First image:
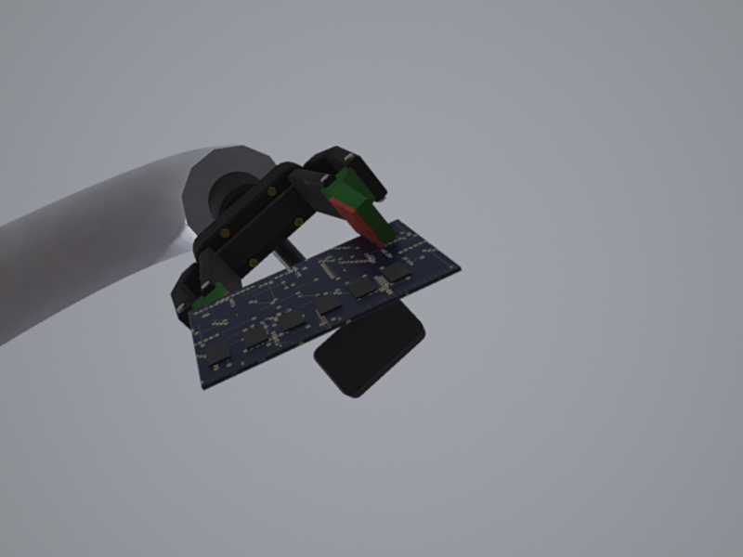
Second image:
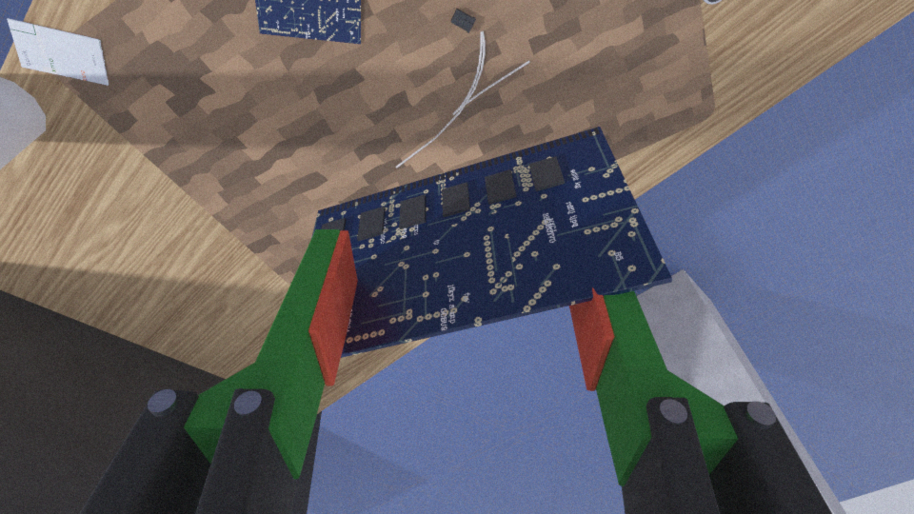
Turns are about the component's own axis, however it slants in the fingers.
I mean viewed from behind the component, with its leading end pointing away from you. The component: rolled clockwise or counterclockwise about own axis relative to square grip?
Counterclockwise
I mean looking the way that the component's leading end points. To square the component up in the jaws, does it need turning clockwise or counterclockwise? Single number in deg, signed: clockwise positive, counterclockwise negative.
18
